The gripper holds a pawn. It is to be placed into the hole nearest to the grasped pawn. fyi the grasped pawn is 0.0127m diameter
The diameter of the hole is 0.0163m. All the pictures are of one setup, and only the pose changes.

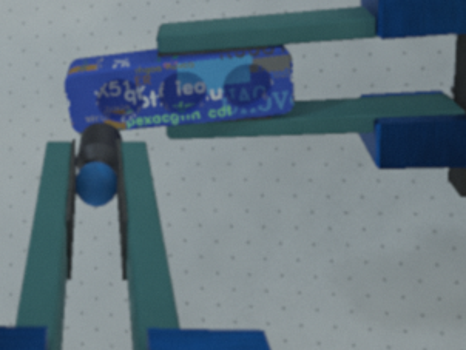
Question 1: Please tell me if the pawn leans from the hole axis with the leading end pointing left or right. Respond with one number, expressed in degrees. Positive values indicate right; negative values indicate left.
0
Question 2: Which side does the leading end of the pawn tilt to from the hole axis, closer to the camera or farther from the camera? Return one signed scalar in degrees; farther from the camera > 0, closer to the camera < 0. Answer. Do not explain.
-3
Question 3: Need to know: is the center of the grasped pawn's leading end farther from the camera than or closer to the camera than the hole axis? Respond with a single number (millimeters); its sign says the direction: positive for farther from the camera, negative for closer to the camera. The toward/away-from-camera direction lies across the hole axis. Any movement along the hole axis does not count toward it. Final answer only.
0.6
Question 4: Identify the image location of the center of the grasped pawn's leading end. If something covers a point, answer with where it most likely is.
[101, 140]

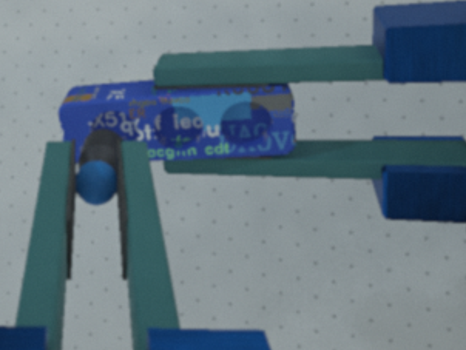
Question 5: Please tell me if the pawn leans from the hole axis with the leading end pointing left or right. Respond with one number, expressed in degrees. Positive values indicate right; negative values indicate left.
-2
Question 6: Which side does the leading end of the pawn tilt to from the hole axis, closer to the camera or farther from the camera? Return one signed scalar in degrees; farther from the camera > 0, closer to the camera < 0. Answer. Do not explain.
5
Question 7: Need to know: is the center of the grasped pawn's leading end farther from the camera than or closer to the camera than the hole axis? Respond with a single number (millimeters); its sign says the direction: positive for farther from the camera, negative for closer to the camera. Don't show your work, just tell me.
-5.7
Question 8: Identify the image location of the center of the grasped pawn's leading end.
[104, 148]

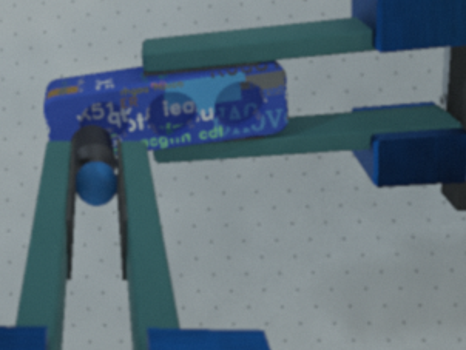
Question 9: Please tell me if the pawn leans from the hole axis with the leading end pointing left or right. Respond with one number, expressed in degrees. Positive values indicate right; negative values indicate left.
-2
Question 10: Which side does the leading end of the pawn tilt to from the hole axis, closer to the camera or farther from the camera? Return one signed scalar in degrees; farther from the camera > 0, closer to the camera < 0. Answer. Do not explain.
0
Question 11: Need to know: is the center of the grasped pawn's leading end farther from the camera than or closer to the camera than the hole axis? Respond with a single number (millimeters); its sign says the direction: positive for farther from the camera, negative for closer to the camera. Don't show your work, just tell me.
0.0
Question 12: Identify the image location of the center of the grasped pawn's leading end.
[91, 143]

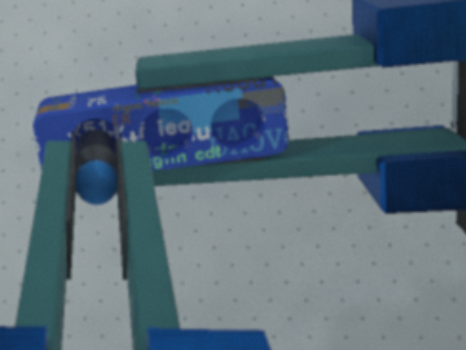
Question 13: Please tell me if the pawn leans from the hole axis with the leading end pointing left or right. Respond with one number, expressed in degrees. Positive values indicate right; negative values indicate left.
0
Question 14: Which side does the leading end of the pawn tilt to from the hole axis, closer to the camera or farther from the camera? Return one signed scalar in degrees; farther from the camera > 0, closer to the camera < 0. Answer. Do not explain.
0
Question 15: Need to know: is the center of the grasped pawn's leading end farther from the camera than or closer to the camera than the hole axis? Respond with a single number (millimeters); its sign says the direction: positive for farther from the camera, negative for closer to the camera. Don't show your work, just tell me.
0.0
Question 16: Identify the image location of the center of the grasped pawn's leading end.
[96, 148]

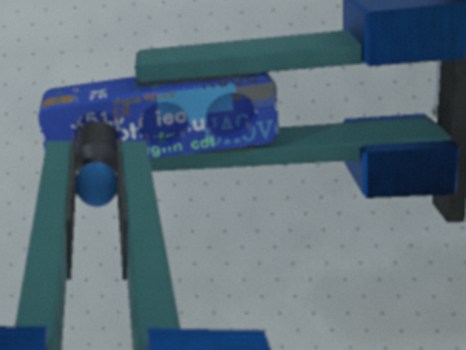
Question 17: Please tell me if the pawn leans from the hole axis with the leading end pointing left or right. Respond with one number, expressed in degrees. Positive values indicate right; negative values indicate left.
1
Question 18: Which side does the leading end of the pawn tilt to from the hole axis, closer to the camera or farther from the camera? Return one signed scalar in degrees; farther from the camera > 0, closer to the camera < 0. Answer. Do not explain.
-5
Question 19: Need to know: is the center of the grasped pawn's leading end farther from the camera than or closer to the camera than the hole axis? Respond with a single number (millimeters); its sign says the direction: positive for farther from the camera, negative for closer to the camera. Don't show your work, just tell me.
-5.8
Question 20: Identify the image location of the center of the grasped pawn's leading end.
[97, 138]

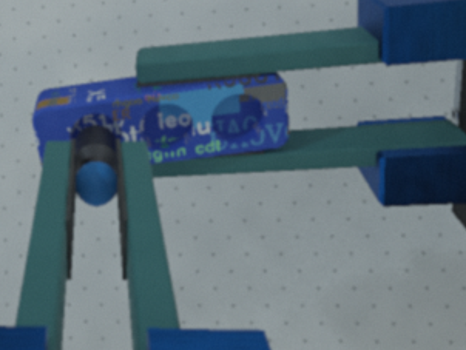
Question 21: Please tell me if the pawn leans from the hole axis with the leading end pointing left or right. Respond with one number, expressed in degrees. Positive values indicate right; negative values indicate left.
0
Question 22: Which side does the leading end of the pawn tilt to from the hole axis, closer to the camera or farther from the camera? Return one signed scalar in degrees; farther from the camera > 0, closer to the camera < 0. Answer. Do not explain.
0
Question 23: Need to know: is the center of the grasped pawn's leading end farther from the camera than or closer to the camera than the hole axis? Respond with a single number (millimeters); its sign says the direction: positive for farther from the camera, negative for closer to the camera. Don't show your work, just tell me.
0.0
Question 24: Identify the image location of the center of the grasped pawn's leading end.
[96, 143]

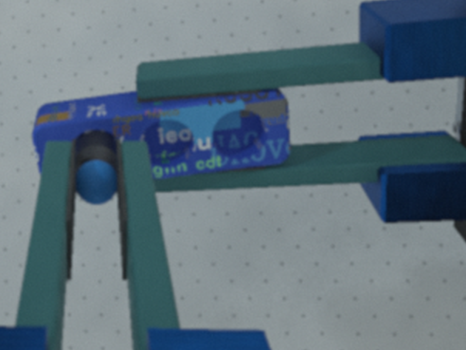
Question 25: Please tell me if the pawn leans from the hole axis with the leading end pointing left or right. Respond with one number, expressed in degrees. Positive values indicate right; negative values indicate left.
0
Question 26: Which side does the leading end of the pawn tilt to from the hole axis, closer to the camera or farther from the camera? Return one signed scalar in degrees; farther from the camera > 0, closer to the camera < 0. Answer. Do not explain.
6
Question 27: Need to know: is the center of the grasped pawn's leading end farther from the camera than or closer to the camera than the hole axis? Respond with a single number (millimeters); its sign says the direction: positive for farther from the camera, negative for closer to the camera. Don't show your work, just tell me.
-2.2
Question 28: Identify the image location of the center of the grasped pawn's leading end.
[96, 150]

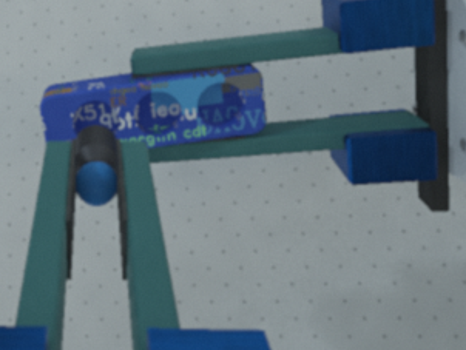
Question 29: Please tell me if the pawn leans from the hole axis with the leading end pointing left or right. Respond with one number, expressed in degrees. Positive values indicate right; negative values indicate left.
0
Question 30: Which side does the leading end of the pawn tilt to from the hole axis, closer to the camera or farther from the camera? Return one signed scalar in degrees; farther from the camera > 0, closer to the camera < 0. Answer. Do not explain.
-7
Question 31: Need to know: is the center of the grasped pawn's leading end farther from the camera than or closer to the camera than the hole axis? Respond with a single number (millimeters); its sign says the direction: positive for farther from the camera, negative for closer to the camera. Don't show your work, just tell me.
-2.5
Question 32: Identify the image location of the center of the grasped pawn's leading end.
[96, 143]
